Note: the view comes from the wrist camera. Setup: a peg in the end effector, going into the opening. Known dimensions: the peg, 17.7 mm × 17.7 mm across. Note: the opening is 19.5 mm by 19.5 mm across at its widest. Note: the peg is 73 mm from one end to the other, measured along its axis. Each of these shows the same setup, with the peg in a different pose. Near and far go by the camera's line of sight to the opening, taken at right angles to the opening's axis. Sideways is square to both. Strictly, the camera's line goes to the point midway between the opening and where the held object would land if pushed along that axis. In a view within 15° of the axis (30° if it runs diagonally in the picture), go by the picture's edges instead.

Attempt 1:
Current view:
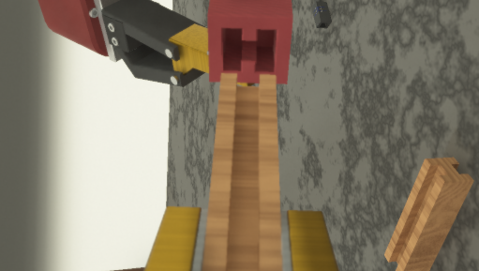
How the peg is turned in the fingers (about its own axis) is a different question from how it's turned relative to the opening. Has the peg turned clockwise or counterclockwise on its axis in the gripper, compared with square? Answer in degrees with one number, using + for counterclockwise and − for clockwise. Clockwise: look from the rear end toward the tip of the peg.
0

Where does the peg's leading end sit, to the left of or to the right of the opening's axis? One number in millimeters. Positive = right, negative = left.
0.0

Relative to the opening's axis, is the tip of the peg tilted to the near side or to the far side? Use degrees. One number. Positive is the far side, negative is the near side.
0

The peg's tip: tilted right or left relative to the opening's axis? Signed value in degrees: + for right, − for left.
0

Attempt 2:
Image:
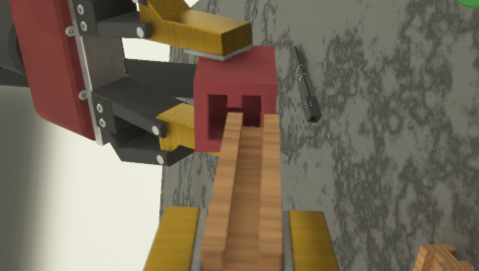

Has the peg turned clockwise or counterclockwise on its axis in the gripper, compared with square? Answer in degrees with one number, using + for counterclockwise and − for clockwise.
0

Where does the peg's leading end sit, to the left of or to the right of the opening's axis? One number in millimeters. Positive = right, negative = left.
6.7

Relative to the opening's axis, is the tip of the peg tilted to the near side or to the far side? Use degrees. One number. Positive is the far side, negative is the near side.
6

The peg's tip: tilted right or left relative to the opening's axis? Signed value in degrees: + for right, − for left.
2

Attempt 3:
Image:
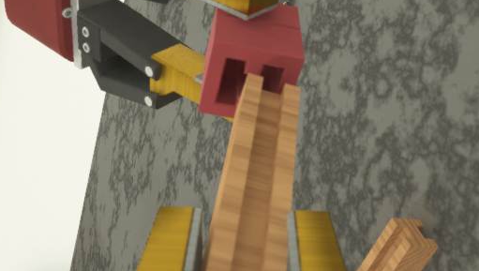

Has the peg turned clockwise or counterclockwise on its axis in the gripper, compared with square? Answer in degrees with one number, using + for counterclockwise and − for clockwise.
-13

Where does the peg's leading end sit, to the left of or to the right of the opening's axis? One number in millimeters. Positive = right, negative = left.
6.0

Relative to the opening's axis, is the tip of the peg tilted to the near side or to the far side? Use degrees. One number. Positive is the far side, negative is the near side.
0

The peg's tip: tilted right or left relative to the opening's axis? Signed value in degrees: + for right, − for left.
7

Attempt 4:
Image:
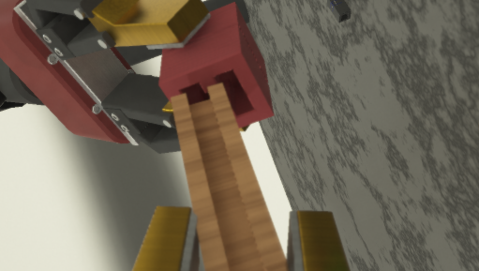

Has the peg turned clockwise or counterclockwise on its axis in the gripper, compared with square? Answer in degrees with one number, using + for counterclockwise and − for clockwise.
12

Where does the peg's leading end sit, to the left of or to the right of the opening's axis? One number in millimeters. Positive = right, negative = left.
-5.6

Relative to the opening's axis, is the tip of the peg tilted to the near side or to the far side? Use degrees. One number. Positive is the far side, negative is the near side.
4

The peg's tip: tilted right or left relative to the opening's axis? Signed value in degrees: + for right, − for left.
-9

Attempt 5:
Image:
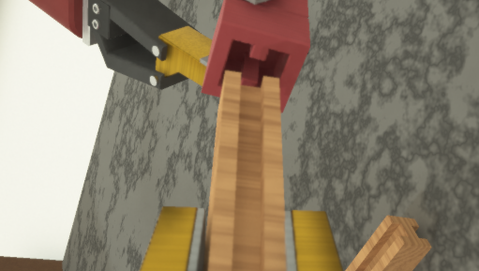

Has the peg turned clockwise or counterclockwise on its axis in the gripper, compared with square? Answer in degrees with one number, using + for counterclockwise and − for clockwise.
-8

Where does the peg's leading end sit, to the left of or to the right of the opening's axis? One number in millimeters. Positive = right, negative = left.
-1.2

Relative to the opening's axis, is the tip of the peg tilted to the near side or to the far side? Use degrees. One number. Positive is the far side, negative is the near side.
-2

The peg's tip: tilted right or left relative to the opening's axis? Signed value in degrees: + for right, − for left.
-3

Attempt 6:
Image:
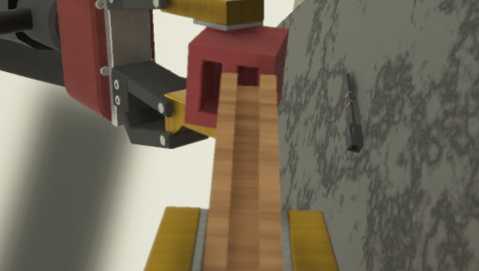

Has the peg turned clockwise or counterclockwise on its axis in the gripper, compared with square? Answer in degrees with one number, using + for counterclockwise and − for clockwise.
-1

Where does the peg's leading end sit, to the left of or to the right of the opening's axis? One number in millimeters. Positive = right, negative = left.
6.2

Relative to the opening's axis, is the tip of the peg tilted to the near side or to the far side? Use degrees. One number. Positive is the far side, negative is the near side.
-12

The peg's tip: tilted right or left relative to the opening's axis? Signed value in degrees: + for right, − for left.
-18

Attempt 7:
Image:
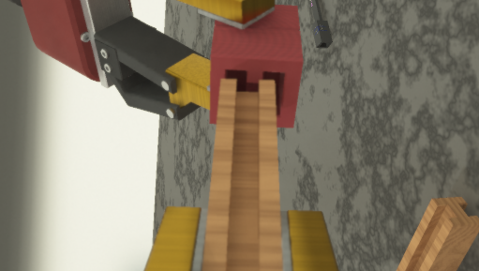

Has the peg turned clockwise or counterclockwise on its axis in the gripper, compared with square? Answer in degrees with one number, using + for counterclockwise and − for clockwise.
0

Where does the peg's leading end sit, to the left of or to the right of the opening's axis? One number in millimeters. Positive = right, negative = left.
-2.3

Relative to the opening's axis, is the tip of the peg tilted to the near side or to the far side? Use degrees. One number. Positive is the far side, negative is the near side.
3

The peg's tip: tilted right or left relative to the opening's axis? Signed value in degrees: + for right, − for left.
0

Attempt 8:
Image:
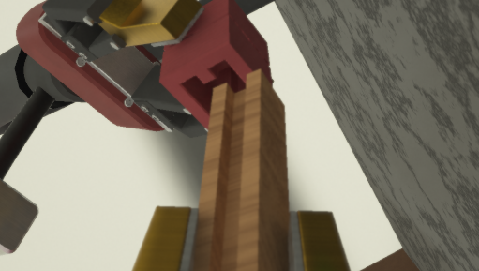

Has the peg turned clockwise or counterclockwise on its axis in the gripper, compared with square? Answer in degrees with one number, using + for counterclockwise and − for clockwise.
30

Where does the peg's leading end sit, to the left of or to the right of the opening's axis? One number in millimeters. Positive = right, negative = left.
11.1

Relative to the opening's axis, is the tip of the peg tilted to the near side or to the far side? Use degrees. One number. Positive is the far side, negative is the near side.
2

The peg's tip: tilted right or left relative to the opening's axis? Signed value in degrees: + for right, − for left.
4
